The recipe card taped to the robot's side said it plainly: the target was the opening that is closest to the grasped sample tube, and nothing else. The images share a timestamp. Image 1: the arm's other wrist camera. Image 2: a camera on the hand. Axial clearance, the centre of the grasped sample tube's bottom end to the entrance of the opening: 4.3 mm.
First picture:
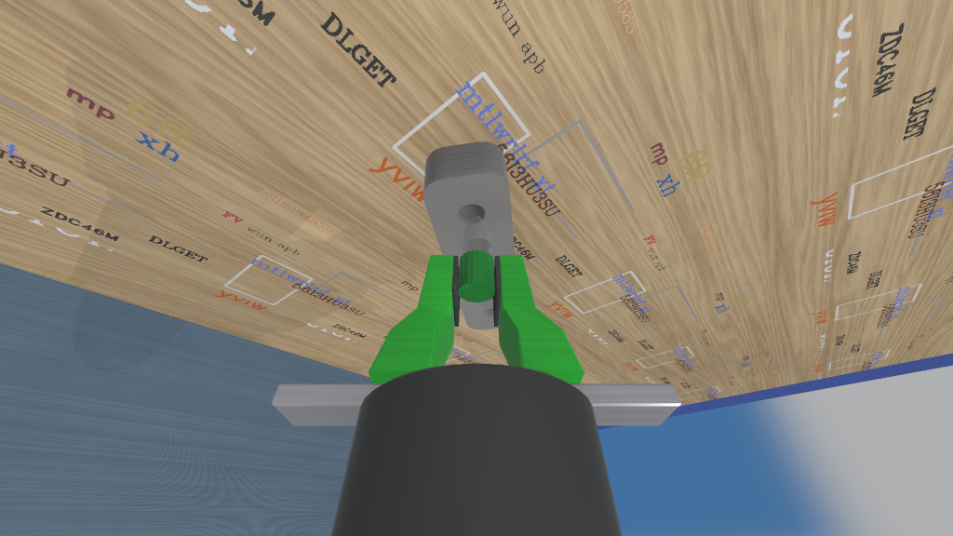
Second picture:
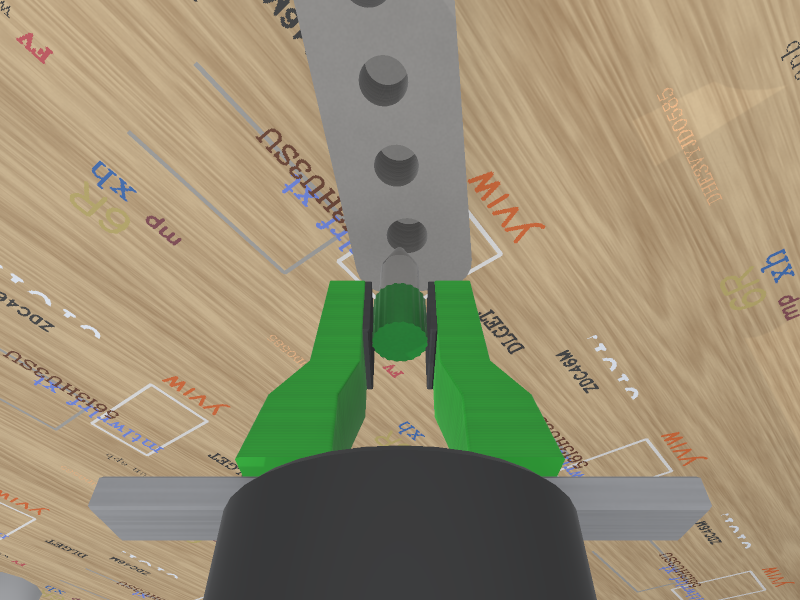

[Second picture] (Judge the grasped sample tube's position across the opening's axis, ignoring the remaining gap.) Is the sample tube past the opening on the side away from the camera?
Yes
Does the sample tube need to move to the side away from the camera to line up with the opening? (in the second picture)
No
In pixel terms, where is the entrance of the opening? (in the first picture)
[471, 214]
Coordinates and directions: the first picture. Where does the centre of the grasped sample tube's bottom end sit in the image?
[476, 217]
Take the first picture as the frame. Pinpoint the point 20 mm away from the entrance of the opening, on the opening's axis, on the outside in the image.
[473, 249]
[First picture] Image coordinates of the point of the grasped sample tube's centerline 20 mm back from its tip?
[476, 254]
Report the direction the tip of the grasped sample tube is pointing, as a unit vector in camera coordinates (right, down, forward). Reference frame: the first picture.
[0.00, -0.80, 0.61]
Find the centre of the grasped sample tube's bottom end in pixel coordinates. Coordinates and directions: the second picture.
[399, 250]
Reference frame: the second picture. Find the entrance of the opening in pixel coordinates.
[407, 236]
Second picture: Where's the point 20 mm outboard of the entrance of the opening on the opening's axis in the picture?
[404, 276]
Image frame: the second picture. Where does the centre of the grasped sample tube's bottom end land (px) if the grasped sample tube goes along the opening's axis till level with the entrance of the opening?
[400, 242]
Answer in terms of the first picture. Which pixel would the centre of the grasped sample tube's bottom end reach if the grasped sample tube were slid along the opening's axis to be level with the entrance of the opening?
[476, 210]
